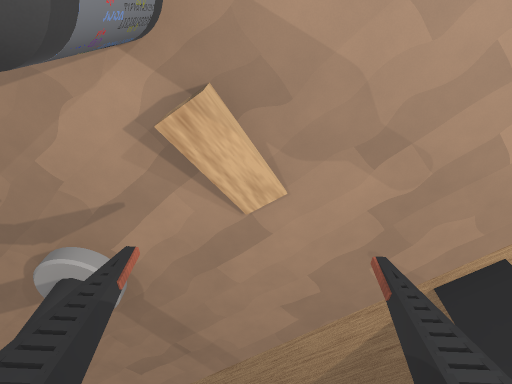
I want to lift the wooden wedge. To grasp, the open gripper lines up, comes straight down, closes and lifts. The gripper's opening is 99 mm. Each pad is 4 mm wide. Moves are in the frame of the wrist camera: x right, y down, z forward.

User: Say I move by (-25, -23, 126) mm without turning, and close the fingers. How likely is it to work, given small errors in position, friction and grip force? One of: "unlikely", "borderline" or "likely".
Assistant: unlikely
